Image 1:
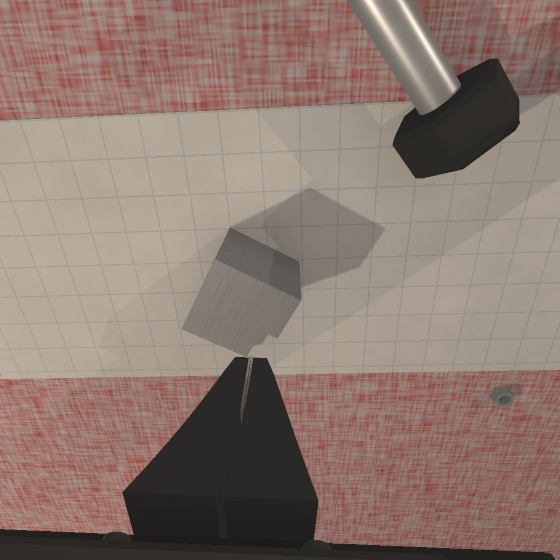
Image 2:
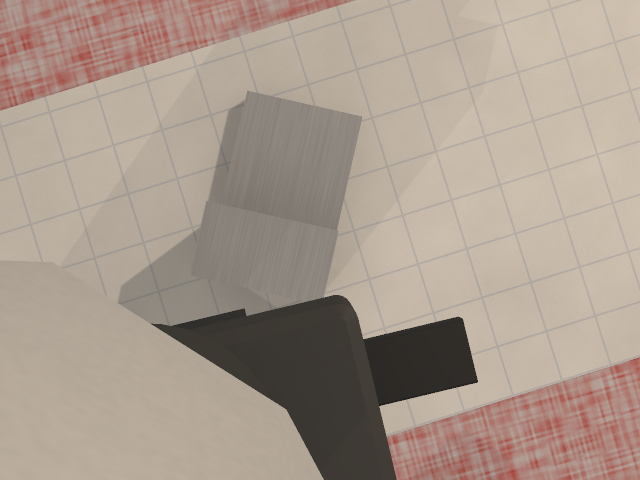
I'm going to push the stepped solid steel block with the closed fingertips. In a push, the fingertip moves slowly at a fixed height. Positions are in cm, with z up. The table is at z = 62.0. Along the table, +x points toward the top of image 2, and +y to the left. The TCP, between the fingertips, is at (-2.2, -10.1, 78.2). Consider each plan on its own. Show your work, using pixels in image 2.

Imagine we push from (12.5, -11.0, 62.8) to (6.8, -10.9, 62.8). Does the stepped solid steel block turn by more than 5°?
Center of mass: (276, 225)
Path: (281, 30) to (280, 141)
Looking along the push, its line passes 0.1 cm left of the center of mass.
That leaves almost no lever to turn it.
Answer: No

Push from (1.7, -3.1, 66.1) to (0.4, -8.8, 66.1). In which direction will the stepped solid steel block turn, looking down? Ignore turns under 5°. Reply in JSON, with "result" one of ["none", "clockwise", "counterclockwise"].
Center of mass: (276, 225)
Path: (106, 241) to (230, 268)
Looking along the push, its line passes 2.5 cm right of the center of mass.
Pushing on the right turns it counterclockwise.
Answer: {"result": "counterclockwise"}

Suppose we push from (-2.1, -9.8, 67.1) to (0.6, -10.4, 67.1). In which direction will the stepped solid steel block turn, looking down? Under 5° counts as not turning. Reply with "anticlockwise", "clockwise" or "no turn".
Center of mass: (276, 225)
Path: (249, 325) to (262, 266)
The line of the push goes through the center of mass.
That leaves almost no lever to turn it.
Answer: no turn
